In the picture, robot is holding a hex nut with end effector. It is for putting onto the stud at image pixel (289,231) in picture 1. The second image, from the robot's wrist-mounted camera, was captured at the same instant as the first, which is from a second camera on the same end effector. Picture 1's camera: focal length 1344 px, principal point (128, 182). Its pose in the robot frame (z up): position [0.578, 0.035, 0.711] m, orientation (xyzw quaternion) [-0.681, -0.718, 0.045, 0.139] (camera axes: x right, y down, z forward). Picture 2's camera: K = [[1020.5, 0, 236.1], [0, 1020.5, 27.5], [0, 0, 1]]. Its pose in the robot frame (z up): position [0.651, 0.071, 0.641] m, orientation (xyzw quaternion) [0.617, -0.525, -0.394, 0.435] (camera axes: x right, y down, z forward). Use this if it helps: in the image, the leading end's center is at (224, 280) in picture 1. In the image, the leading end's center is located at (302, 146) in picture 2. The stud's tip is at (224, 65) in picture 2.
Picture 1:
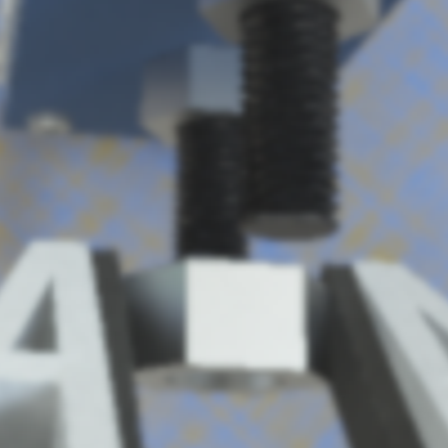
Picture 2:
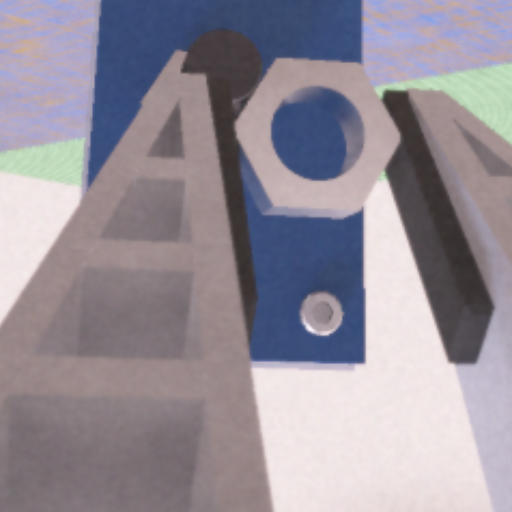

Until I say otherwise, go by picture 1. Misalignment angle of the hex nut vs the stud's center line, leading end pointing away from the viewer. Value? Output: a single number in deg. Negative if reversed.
1.6
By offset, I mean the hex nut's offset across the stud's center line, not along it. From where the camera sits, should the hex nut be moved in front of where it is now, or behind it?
behind
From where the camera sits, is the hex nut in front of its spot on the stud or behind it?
in front
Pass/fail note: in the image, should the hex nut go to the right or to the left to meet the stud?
To the right
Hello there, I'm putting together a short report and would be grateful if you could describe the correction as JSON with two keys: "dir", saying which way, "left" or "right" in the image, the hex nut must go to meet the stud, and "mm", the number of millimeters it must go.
{"dir": "right", "mm": 4.6}
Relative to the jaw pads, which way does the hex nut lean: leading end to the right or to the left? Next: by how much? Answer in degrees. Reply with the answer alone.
Left, 0.4°
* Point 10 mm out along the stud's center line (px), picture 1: (288, 362)
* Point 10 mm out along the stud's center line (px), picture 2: (238, 35)
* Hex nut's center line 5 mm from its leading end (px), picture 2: (313, 136)
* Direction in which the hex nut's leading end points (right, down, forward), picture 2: [-0.13, 0.28, 0.95]
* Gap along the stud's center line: 5.9 mm
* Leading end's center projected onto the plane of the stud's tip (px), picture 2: (290, 158)
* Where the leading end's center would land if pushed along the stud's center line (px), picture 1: (226, 197)
